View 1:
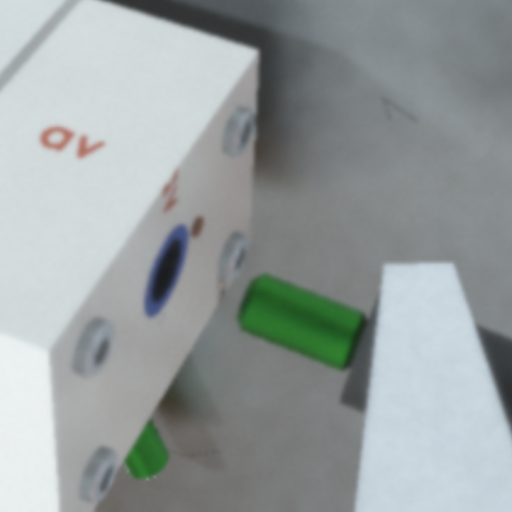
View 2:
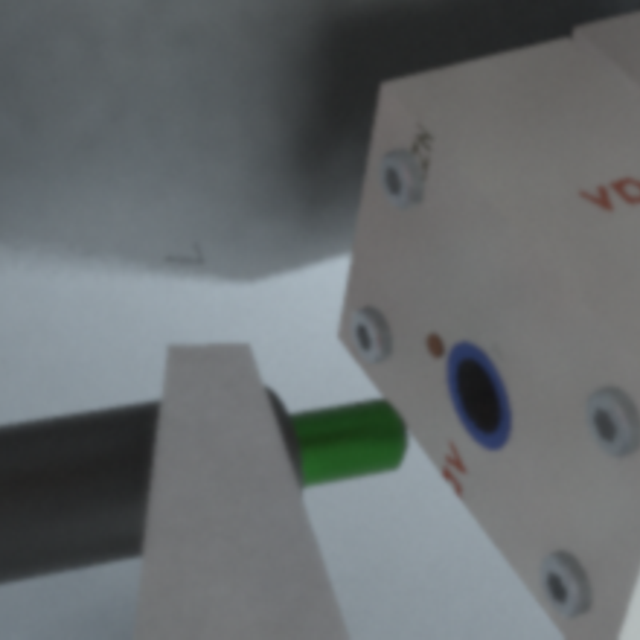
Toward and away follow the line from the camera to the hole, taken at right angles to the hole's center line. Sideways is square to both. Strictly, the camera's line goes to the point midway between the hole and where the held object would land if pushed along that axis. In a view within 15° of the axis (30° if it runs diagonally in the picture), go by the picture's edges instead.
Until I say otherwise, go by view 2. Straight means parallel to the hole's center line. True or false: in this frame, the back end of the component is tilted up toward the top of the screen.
True

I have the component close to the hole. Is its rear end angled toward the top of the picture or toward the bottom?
Top

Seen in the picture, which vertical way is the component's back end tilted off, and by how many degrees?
Up, 6.9°

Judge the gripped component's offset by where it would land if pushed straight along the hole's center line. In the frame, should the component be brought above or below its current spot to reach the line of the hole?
Above

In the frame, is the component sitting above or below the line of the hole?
Below

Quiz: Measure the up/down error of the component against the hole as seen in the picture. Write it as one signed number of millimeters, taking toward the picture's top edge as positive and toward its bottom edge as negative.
-1 mm

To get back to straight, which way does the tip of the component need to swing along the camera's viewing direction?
Toward the camera

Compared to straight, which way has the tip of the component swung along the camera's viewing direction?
Away from the camera
